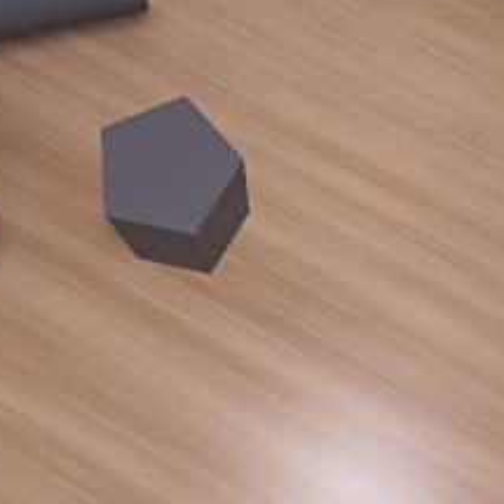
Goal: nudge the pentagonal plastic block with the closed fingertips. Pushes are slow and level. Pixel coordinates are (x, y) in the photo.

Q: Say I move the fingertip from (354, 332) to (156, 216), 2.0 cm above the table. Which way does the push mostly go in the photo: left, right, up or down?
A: left

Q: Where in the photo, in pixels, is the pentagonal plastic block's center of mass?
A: (177, 194)

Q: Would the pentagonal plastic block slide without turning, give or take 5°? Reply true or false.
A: false
